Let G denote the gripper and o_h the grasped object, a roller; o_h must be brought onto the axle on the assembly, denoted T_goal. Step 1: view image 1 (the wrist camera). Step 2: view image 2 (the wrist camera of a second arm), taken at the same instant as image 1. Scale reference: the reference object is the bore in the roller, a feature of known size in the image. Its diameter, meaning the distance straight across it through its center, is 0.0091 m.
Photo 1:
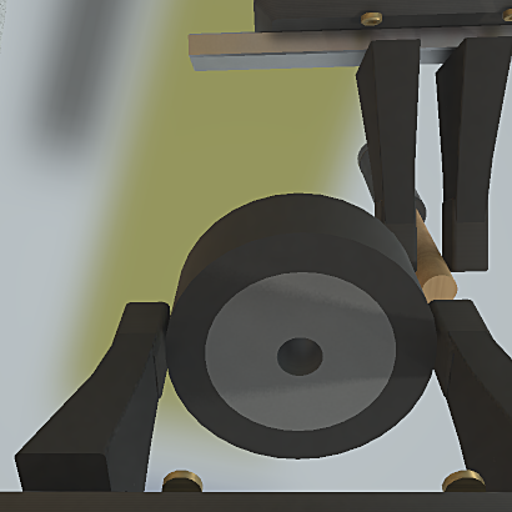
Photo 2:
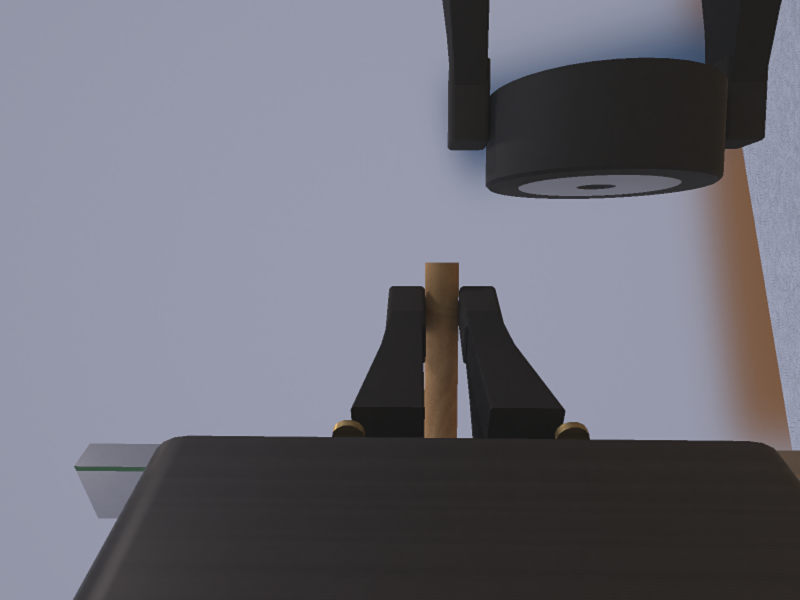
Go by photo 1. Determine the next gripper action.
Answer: Move the roller 33.1 mm to the right and 17.8 mm away from the viewer. Then push it straight on.

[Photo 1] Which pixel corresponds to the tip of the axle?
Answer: [439, 291]

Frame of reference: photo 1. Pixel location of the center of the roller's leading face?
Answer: [295, 304]

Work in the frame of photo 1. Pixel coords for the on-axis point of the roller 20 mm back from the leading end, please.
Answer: [299, 354]

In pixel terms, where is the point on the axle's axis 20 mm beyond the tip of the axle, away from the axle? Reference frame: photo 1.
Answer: [459, 333]

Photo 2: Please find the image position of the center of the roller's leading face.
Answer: [595, 186]

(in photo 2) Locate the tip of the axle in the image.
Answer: [442, 262]

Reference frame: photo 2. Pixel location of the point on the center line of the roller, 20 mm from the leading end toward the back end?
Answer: [598, 102]

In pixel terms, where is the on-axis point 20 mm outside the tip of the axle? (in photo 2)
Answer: [442, 184]

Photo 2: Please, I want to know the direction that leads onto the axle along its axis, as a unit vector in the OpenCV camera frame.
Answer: [0.00, 1.00, 0.07]

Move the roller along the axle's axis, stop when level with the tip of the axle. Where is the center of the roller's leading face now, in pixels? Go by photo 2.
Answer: [593, 262]

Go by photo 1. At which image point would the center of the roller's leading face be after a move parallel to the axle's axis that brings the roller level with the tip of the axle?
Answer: [292, 267]
